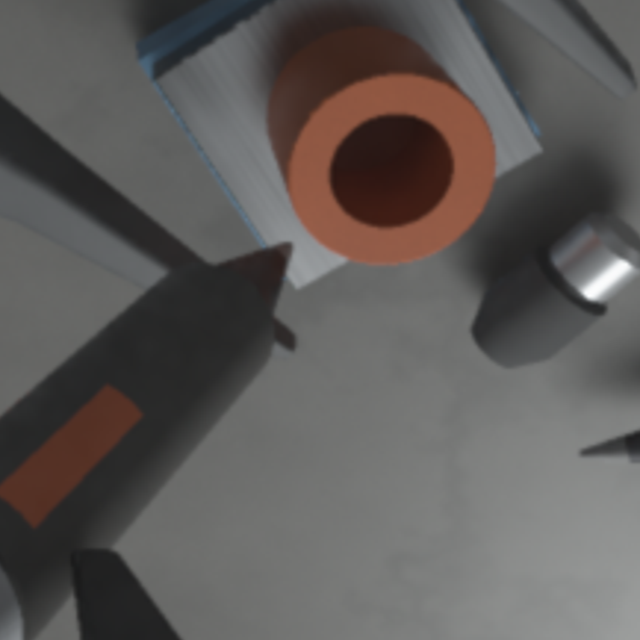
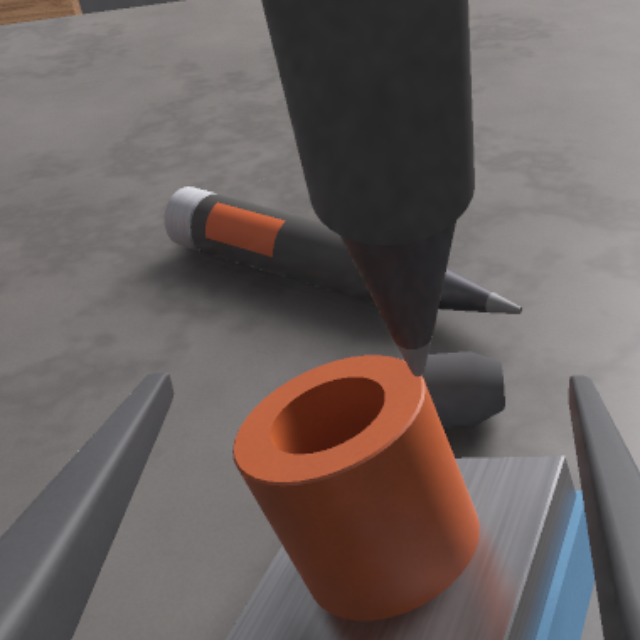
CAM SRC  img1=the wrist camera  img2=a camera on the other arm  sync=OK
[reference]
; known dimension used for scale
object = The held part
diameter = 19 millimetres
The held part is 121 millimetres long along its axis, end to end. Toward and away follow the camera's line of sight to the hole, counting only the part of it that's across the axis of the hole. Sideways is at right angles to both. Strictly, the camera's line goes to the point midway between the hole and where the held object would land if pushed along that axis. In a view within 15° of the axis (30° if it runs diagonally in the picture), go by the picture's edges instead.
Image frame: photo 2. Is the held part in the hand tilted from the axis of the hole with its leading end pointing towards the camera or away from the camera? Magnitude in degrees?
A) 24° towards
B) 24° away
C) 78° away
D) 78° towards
B
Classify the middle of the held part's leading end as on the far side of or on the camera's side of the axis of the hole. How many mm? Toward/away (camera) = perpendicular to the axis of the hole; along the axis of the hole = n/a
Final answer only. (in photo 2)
12.3 mm to the camera's side
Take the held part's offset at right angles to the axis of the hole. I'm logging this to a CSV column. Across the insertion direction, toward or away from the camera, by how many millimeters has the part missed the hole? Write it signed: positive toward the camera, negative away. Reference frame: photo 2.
12.3
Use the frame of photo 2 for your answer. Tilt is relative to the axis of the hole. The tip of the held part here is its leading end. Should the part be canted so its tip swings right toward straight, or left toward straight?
Right
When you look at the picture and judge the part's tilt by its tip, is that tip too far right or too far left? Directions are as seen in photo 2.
The tip is too far left.
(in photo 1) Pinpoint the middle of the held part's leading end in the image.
(288, 246)
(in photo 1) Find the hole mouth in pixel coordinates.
(391, 171)
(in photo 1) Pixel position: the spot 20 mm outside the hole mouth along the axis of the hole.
(417, 215)
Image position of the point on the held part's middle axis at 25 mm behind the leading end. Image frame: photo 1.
(235, 299)
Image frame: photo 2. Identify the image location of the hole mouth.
(327, 413)
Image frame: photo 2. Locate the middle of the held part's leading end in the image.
(418, 371)
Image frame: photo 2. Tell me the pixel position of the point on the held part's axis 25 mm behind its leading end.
(401, 253)
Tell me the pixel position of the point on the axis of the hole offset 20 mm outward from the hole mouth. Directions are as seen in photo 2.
(277, 311)
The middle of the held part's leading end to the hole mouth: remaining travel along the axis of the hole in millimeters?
7.9 mm
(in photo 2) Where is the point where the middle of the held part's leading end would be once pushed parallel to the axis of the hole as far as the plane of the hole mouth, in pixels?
(434, 412)
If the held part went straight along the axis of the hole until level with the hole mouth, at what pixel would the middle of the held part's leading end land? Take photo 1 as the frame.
(282, 229)
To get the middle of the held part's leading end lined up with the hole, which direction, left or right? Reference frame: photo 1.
right
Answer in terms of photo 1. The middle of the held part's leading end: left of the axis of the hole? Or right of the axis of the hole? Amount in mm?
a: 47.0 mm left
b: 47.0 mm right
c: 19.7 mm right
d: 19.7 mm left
d
